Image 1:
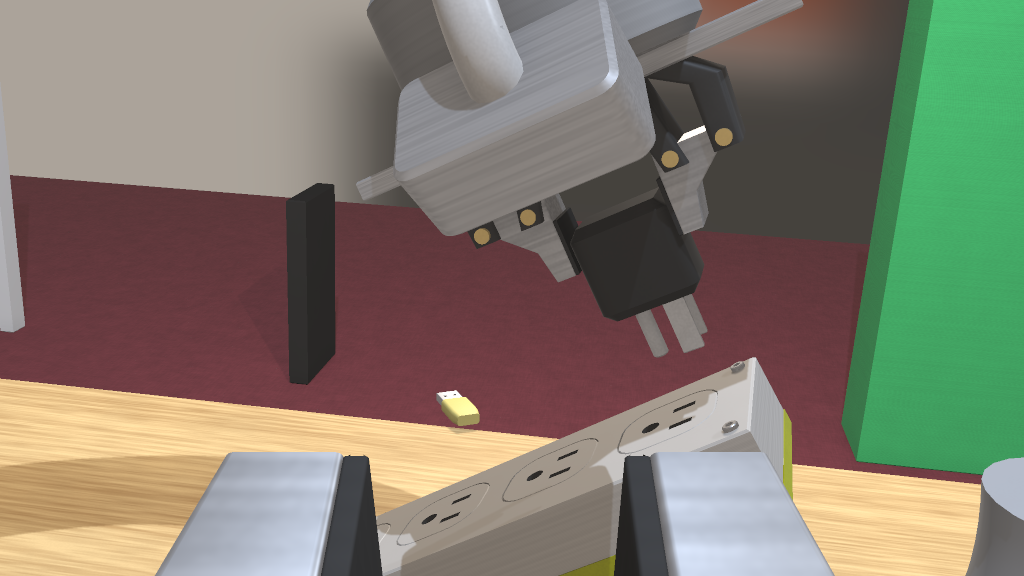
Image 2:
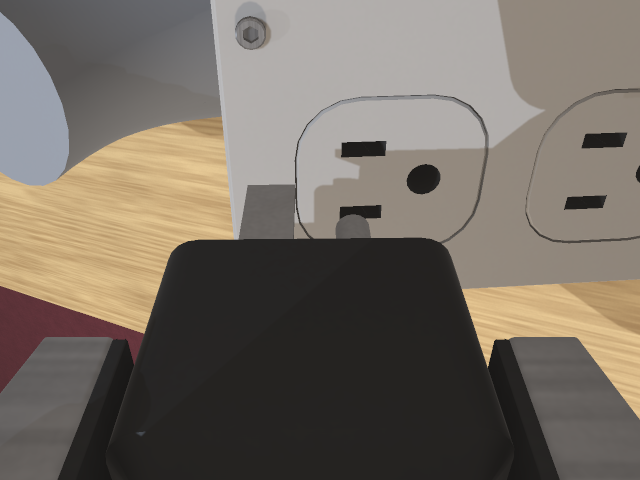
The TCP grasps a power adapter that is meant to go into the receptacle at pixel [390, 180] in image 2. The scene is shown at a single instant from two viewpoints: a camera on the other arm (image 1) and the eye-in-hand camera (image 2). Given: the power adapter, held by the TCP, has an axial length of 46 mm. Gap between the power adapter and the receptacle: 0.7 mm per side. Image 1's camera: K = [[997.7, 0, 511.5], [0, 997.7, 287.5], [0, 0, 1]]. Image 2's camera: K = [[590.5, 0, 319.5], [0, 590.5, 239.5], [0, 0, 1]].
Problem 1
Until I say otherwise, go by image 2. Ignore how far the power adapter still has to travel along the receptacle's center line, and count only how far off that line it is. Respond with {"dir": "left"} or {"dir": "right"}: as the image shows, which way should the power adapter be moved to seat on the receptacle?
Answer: {"dir": "right"}

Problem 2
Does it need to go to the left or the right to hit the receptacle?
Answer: right

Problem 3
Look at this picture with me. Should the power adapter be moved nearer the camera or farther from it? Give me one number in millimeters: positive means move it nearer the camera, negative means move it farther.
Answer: -8.9 mm

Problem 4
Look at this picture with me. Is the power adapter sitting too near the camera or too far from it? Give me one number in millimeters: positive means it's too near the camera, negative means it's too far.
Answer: +8.9 mm

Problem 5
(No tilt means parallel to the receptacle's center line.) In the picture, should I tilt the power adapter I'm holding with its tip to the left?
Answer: Yes

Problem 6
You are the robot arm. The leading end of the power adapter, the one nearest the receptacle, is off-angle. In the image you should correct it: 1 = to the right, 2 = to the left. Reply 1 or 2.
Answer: 2

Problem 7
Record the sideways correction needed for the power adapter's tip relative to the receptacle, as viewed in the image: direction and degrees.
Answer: Left, 4°
